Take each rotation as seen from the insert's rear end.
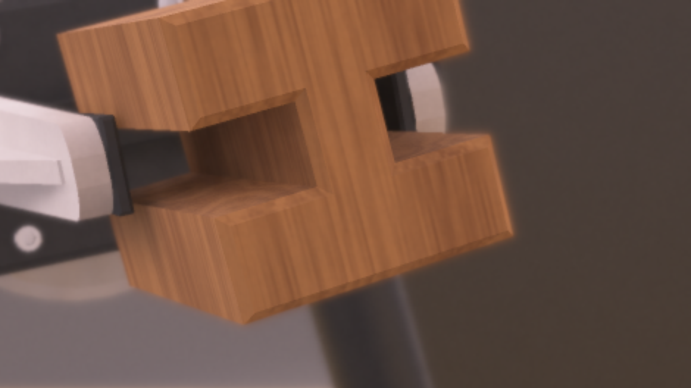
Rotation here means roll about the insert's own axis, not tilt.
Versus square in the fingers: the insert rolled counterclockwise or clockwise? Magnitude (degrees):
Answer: 4 degrees clockwise
